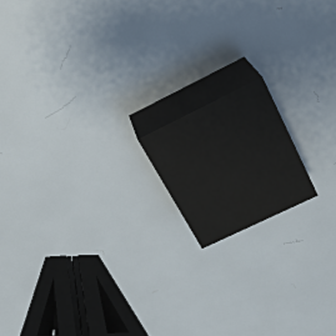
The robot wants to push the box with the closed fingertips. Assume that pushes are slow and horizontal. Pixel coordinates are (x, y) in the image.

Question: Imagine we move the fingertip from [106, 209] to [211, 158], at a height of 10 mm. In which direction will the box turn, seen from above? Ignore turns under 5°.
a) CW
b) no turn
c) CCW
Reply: b

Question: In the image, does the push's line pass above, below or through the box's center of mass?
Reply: Through it

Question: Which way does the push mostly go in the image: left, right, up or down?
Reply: right
